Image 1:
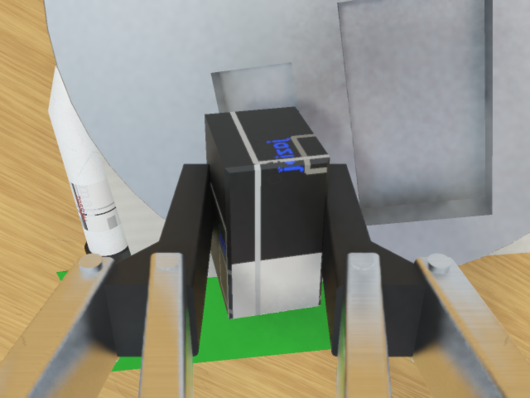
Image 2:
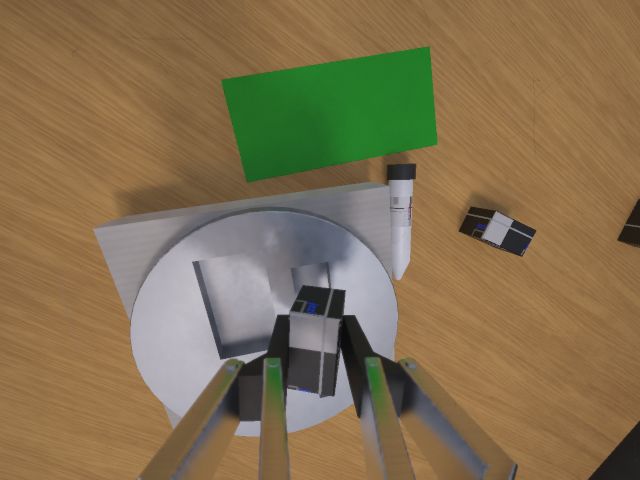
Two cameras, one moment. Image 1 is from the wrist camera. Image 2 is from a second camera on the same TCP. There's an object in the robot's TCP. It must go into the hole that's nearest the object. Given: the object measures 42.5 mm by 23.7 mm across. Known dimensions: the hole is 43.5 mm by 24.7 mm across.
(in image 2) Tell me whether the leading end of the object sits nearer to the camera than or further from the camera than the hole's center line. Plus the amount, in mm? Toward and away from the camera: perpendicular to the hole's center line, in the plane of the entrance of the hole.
0 mm
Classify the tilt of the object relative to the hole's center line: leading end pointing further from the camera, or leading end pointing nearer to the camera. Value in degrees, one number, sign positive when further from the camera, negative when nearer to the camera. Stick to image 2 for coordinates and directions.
7.2
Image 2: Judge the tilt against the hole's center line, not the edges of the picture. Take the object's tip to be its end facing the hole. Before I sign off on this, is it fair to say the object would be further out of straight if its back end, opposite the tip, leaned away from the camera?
No
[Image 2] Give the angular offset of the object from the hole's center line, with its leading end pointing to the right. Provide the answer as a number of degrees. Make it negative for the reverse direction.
17.3
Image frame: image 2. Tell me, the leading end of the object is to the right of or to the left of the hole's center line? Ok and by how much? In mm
0 mm
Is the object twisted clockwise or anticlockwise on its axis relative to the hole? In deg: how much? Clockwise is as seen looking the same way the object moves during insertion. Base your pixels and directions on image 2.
9.7° clockwise
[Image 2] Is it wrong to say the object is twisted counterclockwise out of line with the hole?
Yes
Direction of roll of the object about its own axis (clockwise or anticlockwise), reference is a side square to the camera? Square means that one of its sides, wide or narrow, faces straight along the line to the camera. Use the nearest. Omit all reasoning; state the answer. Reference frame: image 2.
Anticlockwise
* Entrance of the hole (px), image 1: (262, 134)
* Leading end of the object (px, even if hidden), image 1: (250, 181)
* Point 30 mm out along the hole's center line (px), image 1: (251, 178)
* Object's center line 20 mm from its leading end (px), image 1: (266, 219)
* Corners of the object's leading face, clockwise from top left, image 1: (207, 115), (290, 108), (287, 237), (213, 247)
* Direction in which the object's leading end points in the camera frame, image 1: [-0.23, -0.50, 0.84]
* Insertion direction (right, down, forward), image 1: [0.10, -0.49, 0.87]
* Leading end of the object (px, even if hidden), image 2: (322, 320)
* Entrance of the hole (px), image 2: (313, 294)
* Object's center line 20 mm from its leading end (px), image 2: (316, 342)
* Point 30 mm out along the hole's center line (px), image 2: (321, 320)
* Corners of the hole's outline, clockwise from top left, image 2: (290, 268), (328, 261), (334, 318), (299, 324)
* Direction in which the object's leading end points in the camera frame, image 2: [0.16, -0.27, 0.95]
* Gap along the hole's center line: 31 mm
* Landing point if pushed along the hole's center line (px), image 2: (314, 293)
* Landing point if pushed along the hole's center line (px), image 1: (261, 135)
